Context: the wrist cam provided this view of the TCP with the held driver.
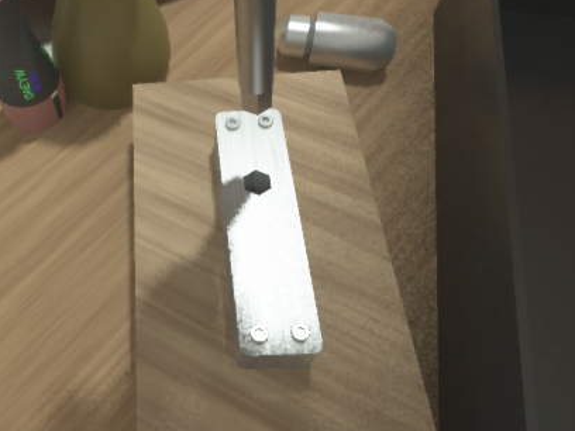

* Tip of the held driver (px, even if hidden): x=255, y=103
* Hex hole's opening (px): x=257, y=182
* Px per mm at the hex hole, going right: 3.3
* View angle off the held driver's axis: 35.9 degrees
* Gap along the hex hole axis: 30 mm
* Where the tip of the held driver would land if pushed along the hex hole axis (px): x=247, y=161
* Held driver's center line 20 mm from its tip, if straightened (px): x=263, y=51

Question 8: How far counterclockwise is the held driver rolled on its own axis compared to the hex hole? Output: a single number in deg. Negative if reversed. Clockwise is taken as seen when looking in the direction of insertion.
-0.7

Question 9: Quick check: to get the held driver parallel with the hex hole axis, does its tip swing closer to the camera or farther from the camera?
Closer

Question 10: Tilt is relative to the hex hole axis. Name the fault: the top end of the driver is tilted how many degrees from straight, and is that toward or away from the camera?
2.9 degrees toward the camera

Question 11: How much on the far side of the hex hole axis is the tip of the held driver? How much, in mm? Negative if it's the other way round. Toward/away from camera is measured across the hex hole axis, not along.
7

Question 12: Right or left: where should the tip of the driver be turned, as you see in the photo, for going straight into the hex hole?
left

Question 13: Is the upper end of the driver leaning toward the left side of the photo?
Yes
